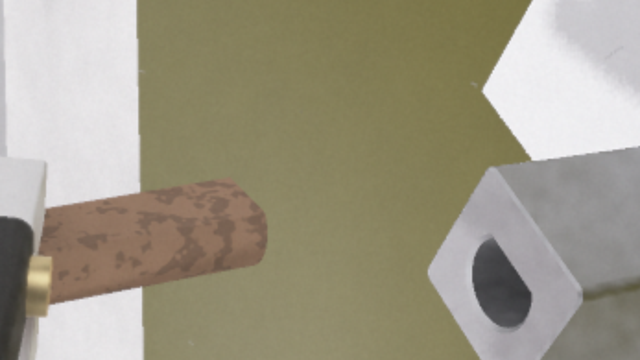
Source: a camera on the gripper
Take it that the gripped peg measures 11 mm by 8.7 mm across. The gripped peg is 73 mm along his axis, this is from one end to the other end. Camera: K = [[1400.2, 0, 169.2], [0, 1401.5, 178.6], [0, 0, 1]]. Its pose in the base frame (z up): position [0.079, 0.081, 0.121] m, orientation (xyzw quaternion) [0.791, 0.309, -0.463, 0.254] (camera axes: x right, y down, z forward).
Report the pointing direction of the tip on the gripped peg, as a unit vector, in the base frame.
[0.02, 0.07, -1.00]
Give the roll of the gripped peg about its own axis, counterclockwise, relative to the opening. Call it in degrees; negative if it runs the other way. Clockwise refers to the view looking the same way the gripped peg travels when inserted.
21
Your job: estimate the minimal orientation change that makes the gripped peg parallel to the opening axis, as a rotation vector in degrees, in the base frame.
[-4, 1, 0]
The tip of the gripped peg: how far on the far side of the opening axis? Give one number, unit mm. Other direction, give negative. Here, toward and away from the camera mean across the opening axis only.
-2.6
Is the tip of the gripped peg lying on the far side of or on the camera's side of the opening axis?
camera's side
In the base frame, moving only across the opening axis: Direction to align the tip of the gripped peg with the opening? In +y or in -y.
-y
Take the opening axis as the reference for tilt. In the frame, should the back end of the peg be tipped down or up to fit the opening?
up
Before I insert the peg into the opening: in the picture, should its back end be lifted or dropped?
Lifted
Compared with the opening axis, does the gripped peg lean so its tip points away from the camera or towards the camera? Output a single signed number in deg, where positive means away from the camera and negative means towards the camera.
-4
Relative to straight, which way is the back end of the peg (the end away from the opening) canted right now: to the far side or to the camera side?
Far side
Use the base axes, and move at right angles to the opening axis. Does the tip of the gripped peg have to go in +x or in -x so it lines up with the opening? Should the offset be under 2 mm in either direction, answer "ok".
+x
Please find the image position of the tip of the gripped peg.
[245, 218]
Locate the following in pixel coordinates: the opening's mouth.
[497, 283]
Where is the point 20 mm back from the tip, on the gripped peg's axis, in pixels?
[83, 247]
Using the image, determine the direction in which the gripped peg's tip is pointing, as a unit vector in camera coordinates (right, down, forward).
[0.91, -0.15, 0.38]
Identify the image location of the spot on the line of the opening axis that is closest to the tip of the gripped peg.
[253, 329]
